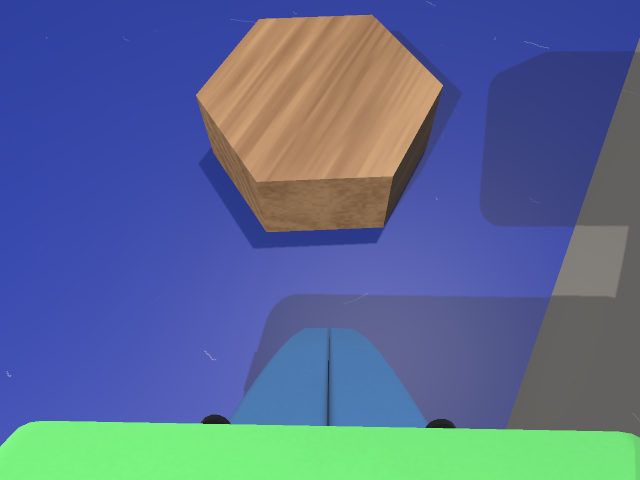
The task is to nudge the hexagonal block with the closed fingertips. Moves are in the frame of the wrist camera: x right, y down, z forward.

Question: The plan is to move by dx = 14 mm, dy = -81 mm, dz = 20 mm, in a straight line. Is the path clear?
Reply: No

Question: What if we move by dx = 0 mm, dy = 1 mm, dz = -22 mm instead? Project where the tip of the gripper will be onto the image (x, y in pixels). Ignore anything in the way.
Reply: [330, 360]
